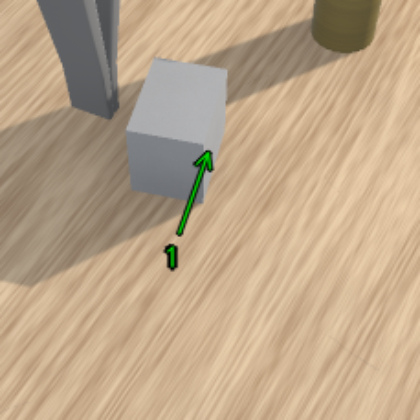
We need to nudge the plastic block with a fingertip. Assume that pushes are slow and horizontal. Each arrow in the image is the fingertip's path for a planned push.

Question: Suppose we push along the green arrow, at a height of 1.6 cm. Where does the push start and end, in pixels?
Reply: From (179, 233) to (208, 153)

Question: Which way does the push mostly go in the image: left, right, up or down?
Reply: up

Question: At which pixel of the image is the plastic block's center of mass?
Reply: (178, 130)

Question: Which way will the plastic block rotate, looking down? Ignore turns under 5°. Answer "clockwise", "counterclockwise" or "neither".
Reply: counterclockwise
